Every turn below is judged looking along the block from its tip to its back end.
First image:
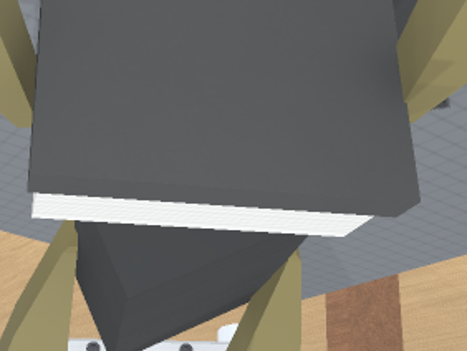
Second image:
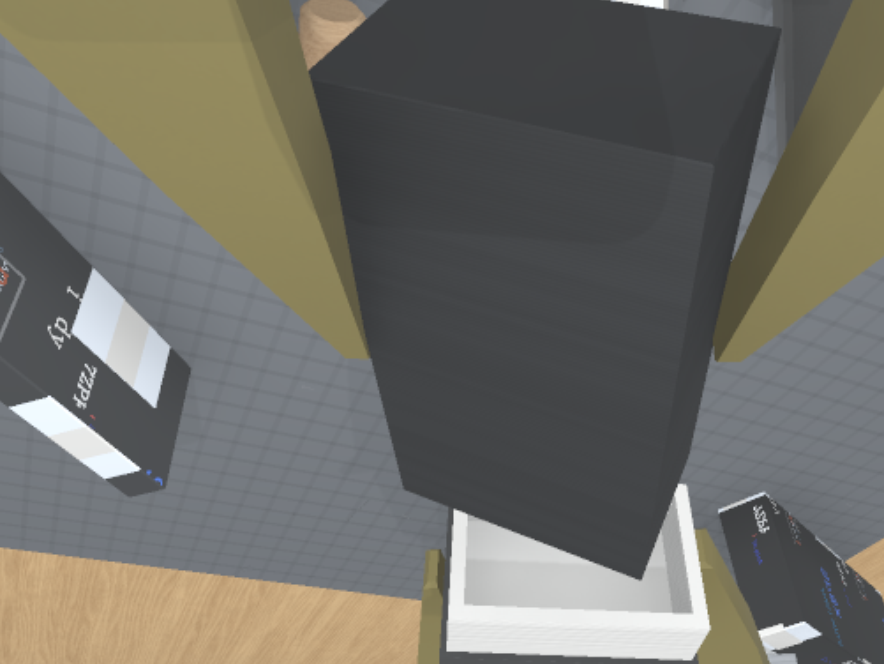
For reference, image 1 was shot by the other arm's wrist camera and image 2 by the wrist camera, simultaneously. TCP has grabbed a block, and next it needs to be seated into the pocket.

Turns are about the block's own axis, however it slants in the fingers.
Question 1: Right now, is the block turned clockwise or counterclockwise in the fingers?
counterclockwise
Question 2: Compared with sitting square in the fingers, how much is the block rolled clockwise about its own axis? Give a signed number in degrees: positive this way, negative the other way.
-24
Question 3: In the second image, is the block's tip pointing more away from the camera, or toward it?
away
